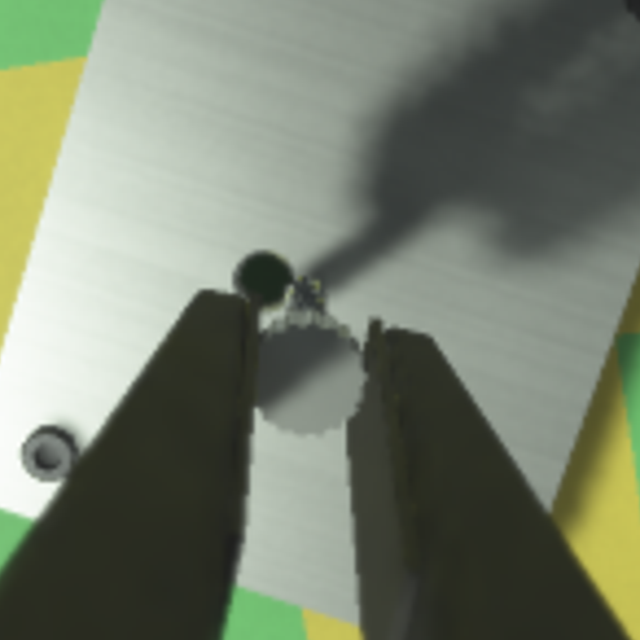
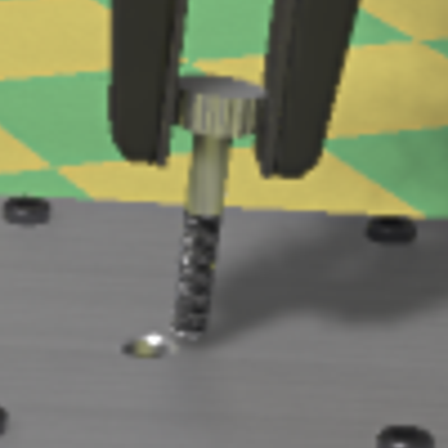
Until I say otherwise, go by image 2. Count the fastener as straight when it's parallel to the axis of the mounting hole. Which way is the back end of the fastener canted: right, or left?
It's canted right.
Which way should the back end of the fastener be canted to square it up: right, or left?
It should be canted left.
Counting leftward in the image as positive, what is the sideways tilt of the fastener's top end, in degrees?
-4°
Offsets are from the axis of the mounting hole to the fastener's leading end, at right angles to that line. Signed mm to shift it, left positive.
3.1 mm
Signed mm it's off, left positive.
-3.1 mm
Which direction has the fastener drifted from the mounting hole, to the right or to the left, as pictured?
It has drifted to the right.
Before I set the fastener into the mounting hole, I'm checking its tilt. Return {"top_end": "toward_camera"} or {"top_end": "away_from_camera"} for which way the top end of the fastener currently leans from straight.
{"top_end": "away_from_camera"}
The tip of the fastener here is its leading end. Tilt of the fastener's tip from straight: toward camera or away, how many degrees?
Toward, 3°
